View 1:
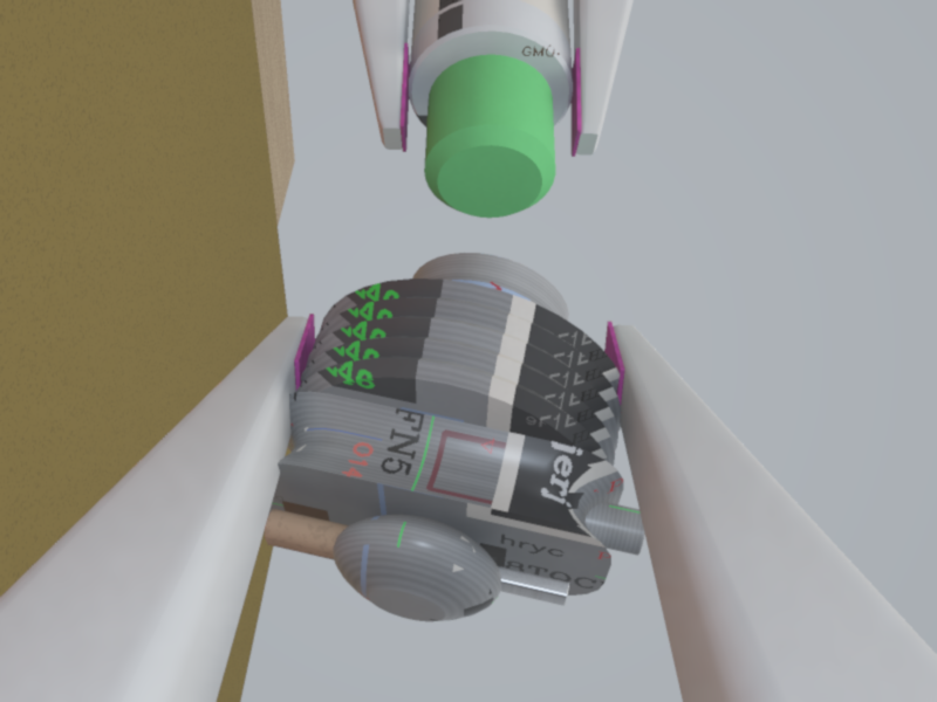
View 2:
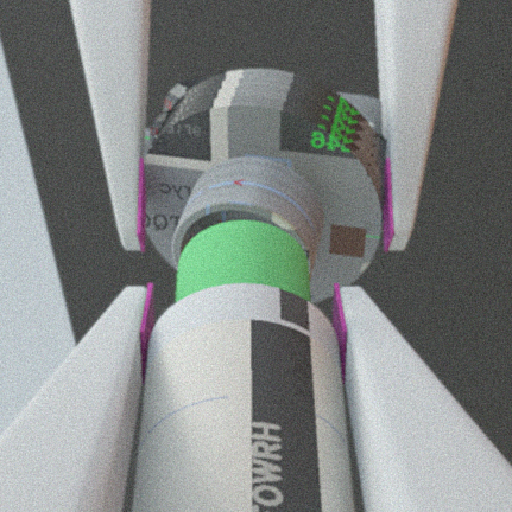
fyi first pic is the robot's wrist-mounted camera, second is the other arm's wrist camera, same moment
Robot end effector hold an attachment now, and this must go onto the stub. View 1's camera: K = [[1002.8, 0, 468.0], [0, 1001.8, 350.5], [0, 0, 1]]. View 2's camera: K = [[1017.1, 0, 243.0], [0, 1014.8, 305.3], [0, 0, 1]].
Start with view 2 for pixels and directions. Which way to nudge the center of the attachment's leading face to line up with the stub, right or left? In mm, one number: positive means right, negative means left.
+0.4
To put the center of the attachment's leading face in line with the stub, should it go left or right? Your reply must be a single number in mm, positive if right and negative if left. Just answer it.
+0.4
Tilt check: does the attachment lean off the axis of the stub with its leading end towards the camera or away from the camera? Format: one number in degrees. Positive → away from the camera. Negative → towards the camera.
0
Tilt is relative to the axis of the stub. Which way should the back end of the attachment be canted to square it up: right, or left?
It should be canted left.
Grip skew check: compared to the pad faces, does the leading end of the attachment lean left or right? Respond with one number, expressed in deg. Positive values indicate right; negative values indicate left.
-12
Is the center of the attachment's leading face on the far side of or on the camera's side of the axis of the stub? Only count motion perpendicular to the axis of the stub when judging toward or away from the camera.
far side
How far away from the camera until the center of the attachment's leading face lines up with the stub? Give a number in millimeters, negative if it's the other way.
-11.1
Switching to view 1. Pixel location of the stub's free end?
(489, 183)
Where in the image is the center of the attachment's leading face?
(489, 304)
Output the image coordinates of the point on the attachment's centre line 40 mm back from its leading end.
(421, 553)
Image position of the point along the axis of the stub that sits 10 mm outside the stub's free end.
(489, 235)
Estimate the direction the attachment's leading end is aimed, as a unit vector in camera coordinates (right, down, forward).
[0.23, -0.81, 0.54]
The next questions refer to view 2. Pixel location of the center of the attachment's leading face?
(241, 260)
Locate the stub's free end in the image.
(243, 263)
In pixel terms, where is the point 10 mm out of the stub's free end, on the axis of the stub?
(243, 222)
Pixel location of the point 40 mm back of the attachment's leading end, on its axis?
(284, 133)
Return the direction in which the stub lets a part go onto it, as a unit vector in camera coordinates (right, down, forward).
[0.00, 0.68, -0.74]
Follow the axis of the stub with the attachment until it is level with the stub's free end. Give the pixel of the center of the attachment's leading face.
(240, 317)
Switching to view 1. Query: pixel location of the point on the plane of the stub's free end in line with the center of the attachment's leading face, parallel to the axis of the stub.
(489, 232)
